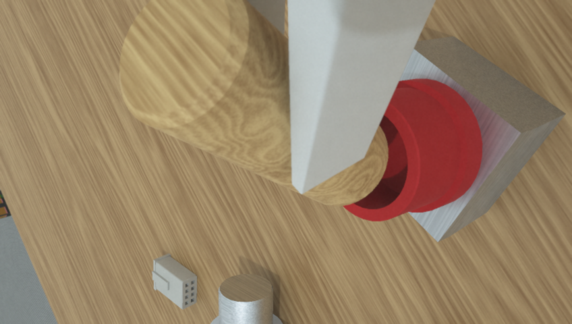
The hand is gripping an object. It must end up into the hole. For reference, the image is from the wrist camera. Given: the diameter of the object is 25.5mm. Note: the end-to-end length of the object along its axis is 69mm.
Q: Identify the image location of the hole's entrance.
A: [364, 158]

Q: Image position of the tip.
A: [343, 159]

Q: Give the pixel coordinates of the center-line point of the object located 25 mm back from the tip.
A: [299, 130]

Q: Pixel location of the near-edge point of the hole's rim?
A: [405, 148]

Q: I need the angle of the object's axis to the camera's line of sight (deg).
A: 27°

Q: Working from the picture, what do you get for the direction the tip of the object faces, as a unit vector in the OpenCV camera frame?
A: [0.48, 0.25, 0.84]

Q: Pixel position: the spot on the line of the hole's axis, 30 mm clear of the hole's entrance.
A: [279, 180]

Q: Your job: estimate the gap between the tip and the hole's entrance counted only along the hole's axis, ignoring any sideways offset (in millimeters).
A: 6.4 mm

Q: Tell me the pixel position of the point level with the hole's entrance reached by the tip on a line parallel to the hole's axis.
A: [359, 155]

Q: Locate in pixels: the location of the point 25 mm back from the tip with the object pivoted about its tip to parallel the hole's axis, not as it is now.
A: [270, 177]

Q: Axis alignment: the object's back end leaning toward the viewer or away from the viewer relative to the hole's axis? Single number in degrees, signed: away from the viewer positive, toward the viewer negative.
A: -24

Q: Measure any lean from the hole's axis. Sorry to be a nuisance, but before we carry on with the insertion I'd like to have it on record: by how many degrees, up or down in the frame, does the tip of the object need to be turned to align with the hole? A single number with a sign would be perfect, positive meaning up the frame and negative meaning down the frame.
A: +20°

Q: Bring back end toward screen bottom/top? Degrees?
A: Toward screen bottom, 20°

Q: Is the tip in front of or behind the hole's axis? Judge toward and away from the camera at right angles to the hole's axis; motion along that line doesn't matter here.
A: Behind
